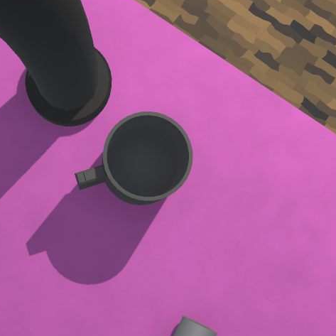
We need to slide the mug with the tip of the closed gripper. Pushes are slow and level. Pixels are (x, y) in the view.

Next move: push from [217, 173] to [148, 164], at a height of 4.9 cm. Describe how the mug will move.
It slides along with almost no turn.
